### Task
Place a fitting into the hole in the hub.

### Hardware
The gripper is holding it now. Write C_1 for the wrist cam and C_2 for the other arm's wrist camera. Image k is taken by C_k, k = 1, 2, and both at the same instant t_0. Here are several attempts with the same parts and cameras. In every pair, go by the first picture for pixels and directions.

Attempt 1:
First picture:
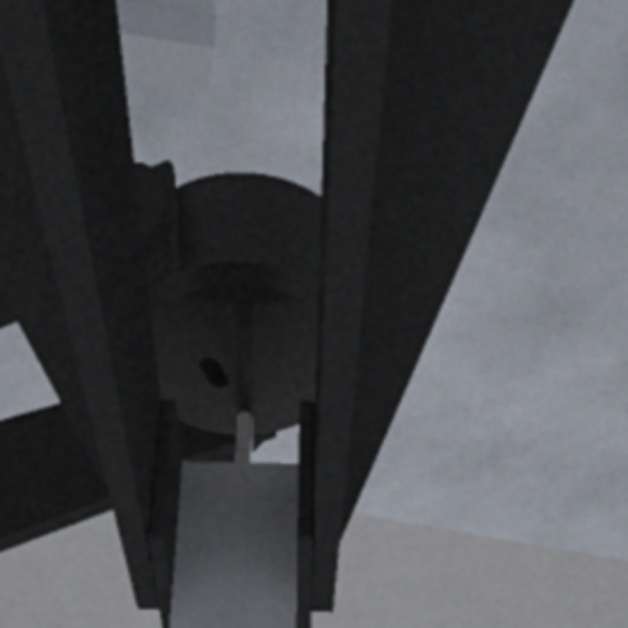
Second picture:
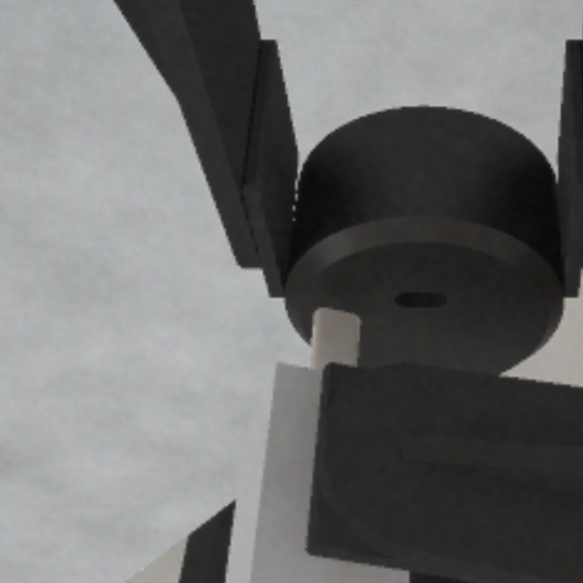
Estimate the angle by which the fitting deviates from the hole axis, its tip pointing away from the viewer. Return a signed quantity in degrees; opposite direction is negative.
0
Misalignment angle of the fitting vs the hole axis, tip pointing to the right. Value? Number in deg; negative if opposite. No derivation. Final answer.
0
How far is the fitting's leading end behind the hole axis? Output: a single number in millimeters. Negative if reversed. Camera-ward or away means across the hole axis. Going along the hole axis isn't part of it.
+9.0

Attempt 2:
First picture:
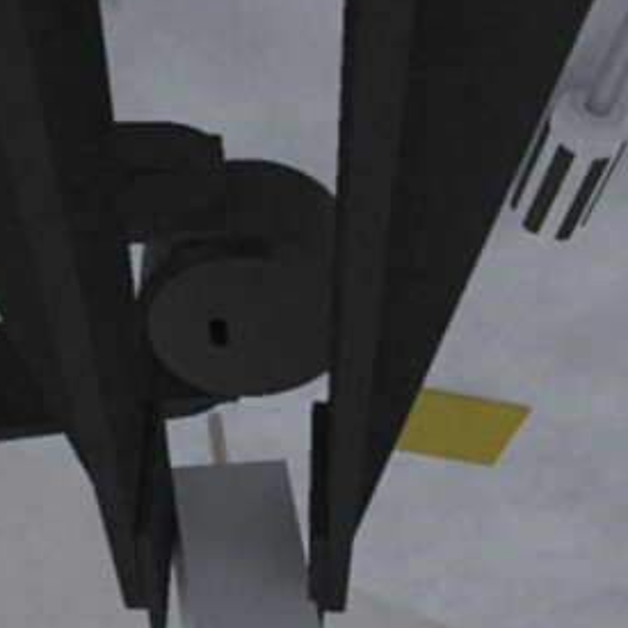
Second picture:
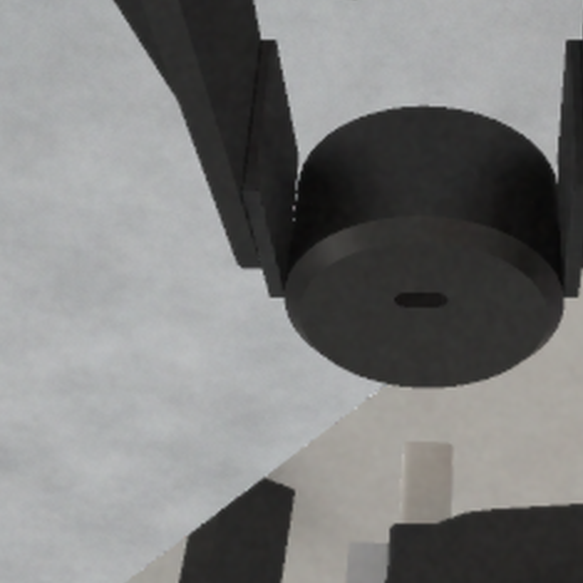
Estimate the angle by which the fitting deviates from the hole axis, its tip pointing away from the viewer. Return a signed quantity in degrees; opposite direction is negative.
0
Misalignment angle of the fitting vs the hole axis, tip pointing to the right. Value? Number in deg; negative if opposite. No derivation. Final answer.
-10
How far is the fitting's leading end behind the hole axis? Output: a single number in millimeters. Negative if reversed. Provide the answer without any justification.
-1.5

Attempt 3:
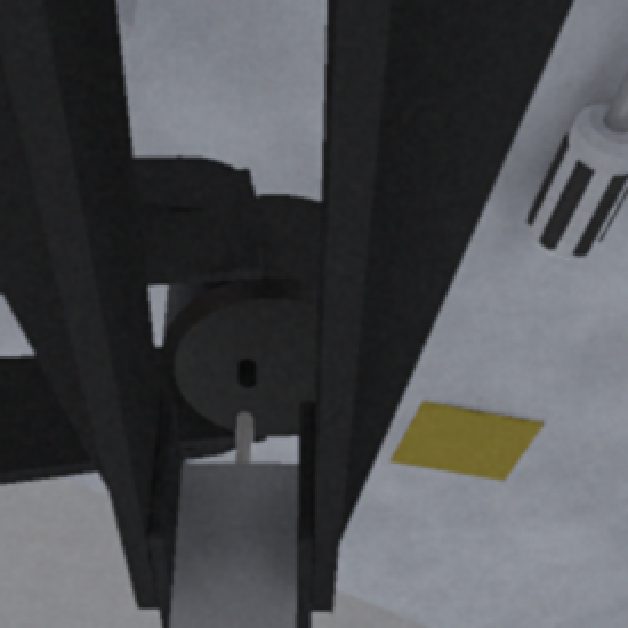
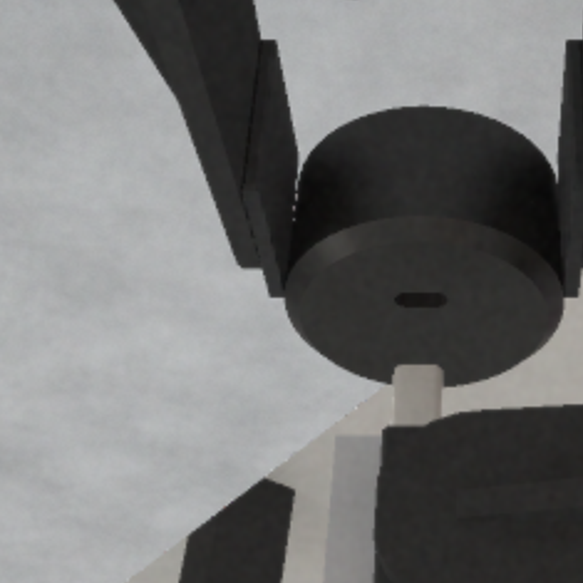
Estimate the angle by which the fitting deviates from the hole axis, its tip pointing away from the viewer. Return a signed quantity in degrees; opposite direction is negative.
0
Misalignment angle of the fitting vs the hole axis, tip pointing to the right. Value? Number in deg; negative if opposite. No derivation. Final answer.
0
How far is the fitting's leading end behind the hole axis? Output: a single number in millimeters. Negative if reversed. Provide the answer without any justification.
0.0

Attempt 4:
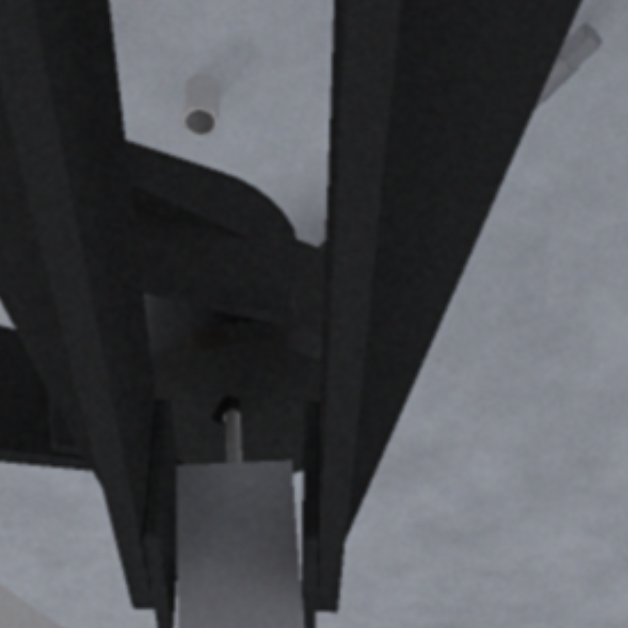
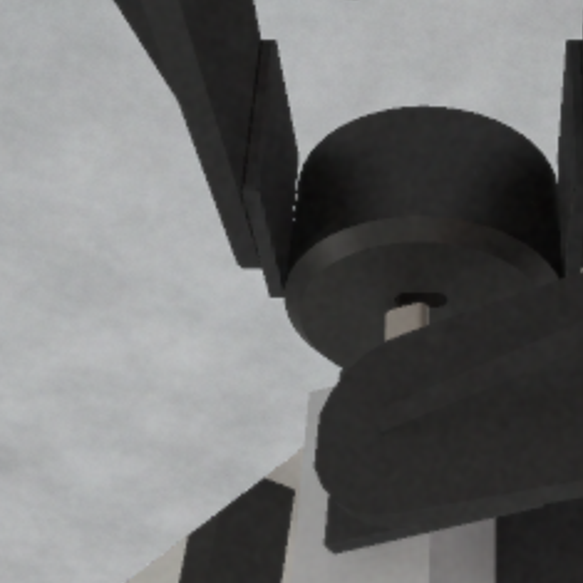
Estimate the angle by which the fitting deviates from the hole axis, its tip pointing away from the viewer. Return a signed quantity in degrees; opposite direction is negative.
-1
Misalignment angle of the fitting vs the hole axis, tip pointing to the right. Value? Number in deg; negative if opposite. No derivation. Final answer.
-3
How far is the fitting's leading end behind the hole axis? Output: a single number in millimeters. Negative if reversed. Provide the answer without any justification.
+2.4

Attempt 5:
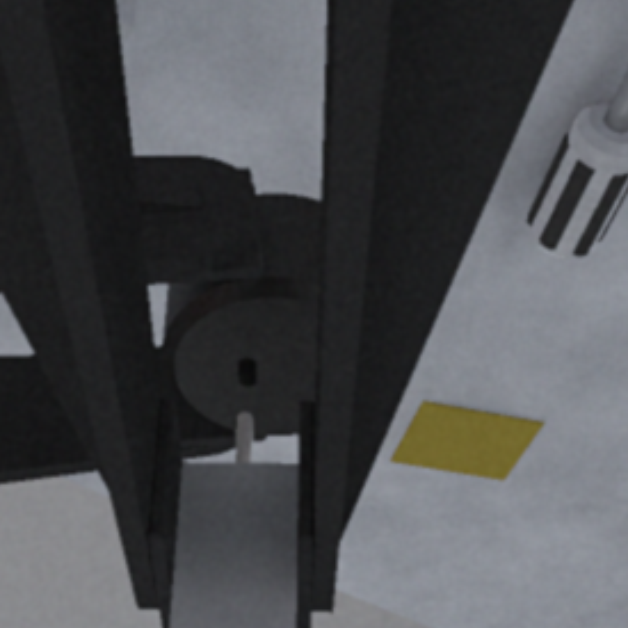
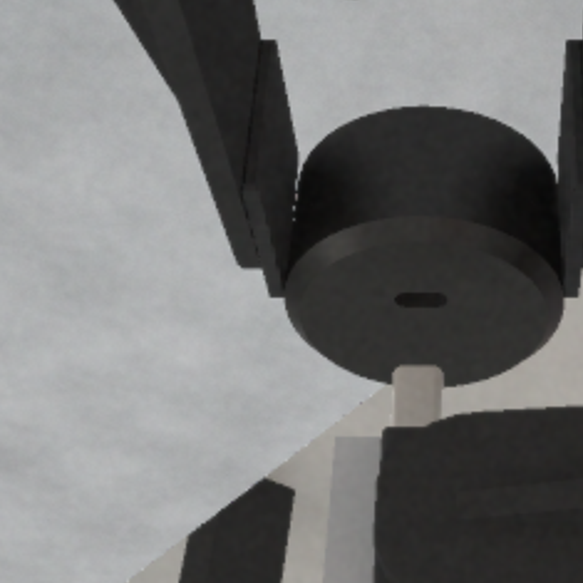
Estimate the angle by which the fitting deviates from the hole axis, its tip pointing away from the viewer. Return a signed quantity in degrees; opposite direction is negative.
0
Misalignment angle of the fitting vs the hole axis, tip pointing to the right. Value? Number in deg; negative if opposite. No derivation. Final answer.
0
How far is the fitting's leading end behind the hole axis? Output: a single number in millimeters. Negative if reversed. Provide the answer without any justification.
0.0

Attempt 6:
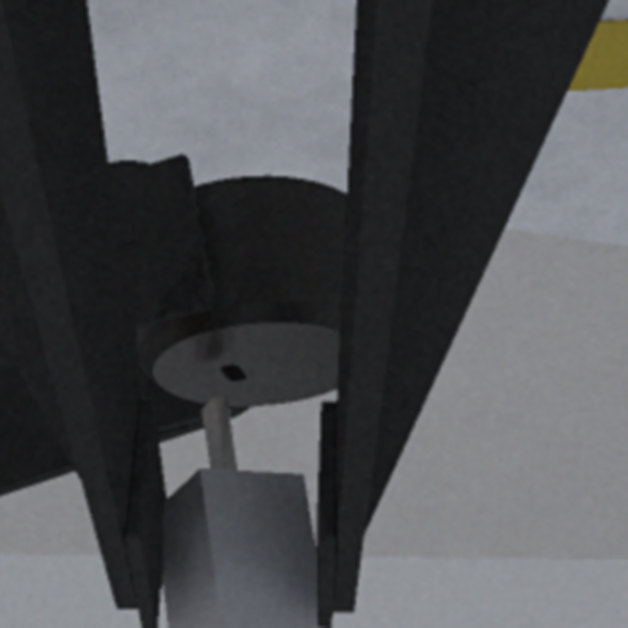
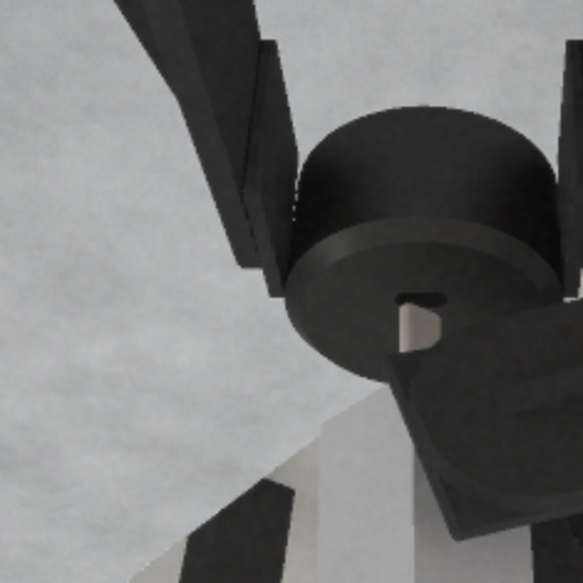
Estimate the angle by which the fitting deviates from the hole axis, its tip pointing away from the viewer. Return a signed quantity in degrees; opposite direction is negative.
+4
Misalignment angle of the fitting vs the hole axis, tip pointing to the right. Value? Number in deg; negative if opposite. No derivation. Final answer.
-4
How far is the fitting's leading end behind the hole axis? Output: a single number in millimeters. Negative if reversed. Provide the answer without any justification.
+0.7
